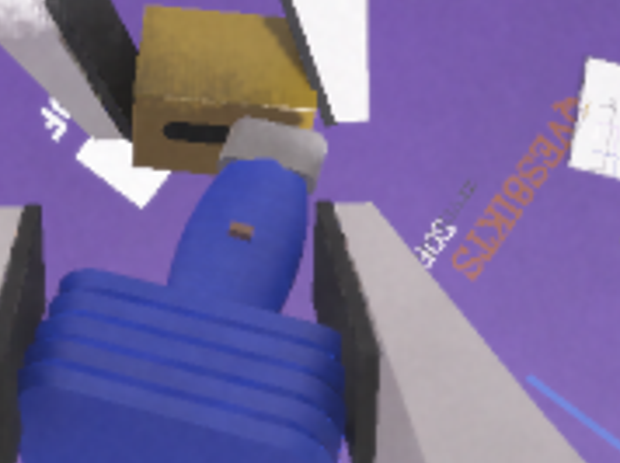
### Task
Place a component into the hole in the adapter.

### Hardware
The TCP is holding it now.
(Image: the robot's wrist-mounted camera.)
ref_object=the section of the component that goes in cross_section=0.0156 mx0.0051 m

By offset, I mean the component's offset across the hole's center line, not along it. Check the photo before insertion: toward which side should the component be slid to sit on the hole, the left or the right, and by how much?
The left, 12 mm
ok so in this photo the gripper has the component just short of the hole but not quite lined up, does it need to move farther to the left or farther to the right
farther to the left
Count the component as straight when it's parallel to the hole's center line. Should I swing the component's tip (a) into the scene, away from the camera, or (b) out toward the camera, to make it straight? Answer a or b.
b
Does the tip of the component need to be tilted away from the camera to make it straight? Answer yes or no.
no
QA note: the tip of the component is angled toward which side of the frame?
Right
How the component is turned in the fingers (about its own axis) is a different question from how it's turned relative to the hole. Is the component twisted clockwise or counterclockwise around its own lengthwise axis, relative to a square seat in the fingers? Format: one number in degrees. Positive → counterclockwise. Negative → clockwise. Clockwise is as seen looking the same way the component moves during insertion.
-2.4
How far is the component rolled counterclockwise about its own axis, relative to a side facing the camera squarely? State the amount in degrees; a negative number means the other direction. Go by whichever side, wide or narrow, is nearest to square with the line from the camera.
9.4
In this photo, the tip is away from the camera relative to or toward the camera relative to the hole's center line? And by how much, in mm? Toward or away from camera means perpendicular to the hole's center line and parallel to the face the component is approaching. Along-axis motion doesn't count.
toward, 10 mm
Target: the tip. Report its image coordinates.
(280, 135)
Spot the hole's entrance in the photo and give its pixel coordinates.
(208, 134)
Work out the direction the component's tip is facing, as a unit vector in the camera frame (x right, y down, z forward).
[0.29, -0.61, 0.74]
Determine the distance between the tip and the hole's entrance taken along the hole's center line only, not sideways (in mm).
7 mm
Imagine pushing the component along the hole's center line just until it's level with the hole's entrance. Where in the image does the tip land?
(281, 99)
